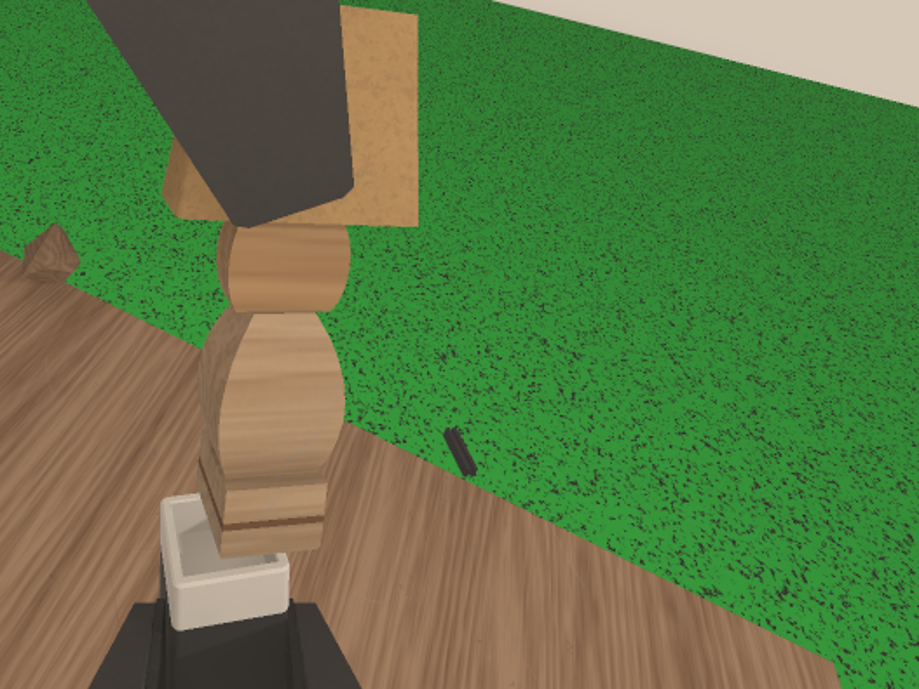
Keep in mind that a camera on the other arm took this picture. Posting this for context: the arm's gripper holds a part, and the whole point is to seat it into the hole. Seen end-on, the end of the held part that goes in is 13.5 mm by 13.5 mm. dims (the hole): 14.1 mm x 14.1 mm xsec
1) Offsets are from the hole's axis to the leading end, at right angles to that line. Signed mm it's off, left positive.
-4.8 mm

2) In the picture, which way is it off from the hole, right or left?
right

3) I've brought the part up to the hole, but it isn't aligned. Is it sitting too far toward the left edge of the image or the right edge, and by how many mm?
The right edge, 4.8 mm

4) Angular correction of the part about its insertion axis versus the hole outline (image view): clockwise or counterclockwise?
clockwise

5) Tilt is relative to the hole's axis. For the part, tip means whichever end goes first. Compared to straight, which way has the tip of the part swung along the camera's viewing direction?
Toward the camera

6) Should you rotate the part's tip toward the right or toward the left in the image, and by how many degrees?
Toward the right, 5°

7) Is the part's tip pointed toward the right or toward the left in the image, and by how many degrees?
Toward the left, 5°

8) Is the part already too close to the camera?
Yes

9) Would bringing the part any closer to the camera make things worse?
Yes

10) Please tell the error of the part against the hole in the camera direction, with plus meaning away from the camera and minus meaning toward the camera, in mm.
-12.4 mm

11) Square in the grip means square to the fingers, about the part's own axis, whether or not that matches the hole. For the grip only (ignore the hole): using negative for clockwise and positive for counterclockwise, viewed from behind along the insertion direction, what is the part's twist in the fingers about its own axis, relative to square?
14°

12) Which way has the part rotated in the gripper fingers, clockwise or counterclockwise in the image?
Counterclockwise
